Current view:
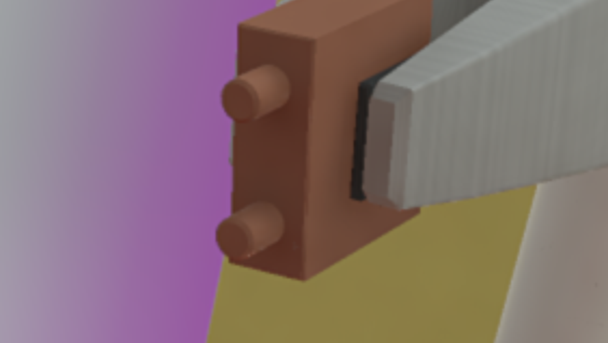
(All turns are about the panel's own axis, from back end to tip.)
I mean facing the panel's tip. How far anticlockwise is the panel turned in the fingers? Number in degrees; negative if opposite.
2
